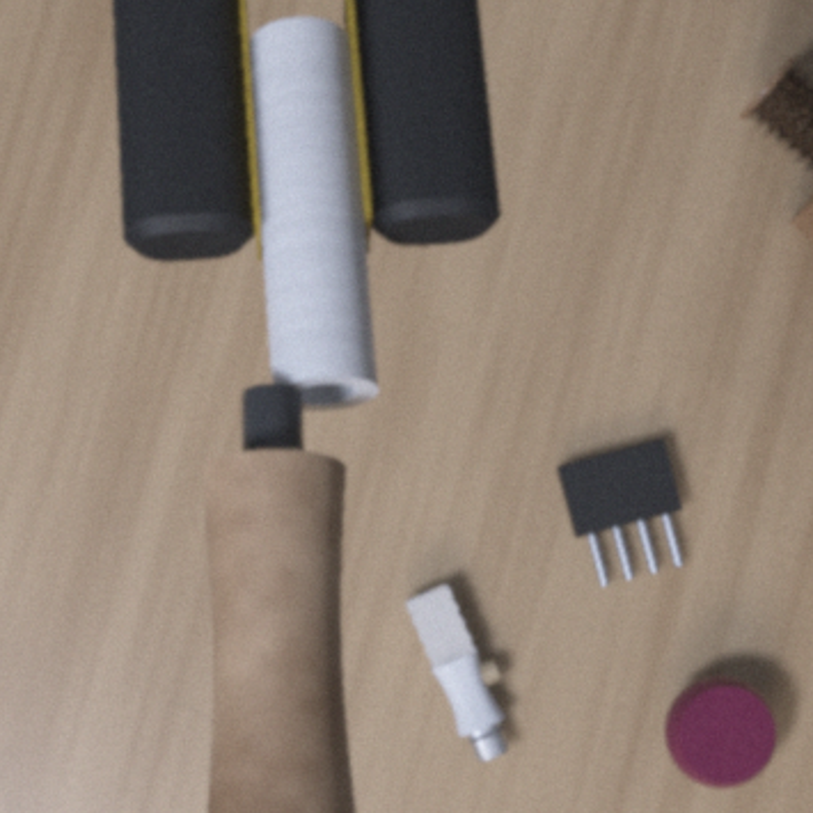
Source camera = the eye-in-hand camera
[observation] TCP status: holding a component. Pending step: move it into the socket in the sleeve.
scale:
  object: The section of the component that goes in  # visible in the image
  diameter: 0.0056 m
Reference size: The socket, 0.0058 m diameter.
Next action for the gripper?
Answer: Tilt the component's rear end 2.4 degrees to the right, pivoting on its leading end. Shift the component 4.9 mm to the right and 2.4 mm further from the camera. Then guide it straight in.

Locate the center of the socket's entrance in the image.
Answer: [325, 394]

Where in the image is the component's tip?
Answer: [271, 392]

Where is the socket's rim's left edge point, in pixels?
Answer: [294, 396]

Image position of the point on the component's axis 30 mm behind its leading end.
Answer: [279, 724]

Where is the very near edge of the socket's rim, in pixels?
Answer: [325, 384]

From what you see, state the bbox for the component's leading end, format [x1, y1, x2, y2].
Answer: [241, 382, 302, 402]

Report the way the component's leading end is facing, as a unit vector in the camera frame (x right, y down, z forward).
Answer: [-0.03, -0.96, 0.26]

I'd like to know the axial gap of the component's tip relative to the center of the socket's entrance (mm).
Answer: 0.3 mm

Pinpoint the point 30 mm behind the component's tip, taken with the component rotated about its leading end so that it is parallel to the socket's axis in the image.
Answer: [294, 723]

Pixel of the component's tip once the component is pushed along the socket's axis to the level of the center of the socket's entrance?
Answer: [271, 389]

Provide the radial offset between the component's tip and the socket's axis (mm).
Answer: 5.4 mm
